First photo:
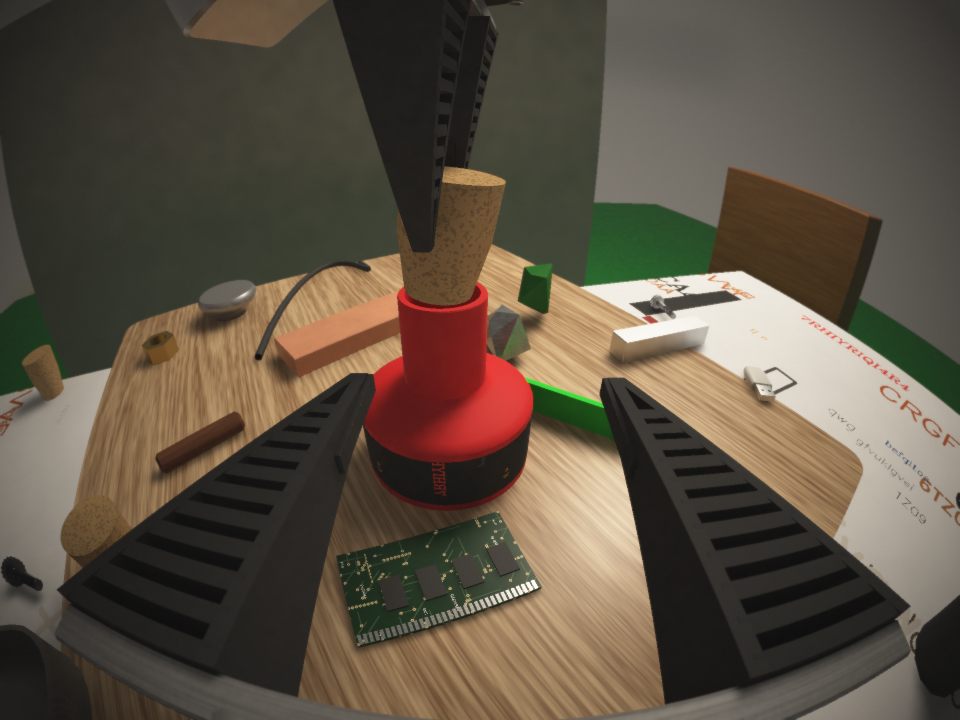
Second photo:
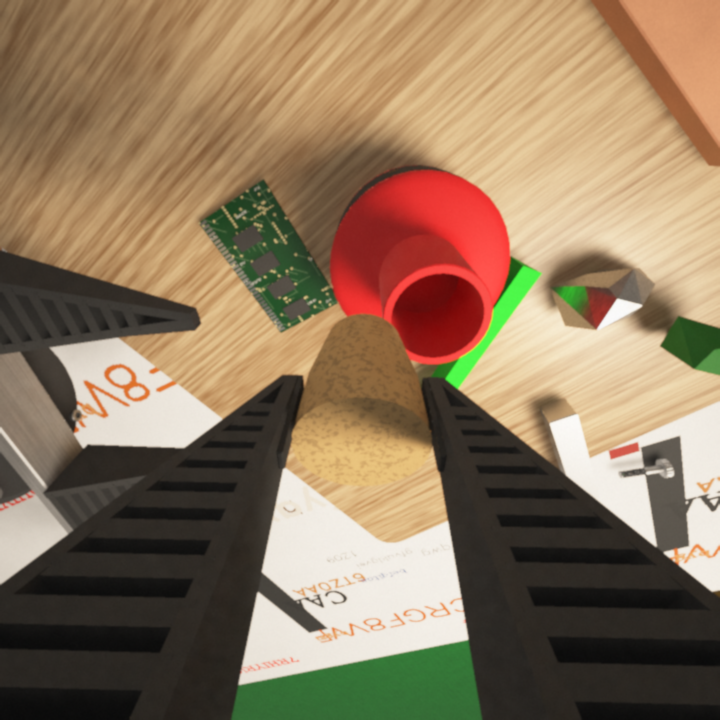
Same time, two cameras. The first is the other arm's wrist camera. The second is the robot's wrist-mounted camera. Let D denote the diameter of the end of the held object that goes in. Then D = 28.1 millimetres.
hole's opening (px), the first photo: [442, 292]
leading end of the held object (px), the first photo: [438, 289]
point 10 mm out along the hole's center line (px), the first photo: [441, 266]
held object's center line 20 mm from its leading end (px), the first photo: [445, 228]
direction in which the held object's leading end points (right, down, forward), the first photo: [-0.15, 0.82, 0.54]
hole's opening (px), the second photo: [437, 318]
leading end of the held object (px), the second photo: [363, 344]
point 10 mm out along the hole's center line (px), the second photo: [443, 333]
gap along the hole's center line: 0.0109 m
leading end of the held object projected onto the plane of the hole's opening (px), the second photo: [363, 328]
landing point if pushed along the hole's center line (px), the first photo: [439, 320]

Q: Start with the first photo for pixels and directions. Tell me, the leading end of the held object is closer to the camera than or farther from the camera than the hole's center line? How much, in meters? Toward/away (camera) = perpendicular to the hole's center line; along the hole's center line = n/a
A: 0.0230 m closer

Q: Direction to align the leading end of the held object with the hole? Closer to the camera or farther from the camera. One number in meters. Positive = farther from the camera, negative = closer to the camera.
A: 0.0230

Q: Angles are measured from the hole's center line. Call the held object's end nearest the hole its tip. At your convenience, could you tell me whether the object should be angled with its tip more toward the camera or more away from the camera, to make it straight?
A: Toward

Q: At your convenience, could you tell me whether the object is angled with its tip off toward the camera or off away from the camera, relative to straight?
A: Away

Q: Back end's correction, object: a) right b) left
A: b

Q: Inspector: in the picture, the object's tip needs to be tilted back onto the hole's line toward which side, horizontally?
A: Right

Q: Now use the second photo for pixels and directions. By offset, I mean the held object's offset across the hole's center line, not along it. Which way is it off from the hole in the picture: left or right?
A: Left
